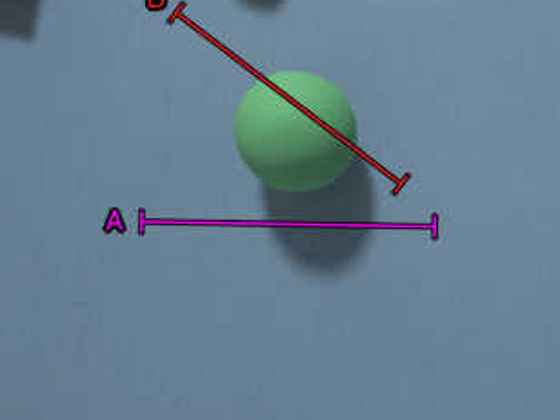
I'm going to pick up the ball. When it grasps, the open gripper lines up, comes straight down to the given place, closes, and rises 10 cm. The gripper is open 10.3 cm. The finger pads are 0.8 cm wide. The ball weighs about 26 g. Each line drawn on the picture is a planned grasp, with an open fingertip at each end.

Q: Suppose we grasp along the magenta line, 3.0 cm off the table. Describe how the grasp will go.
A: The fingers miss it, and close on air.
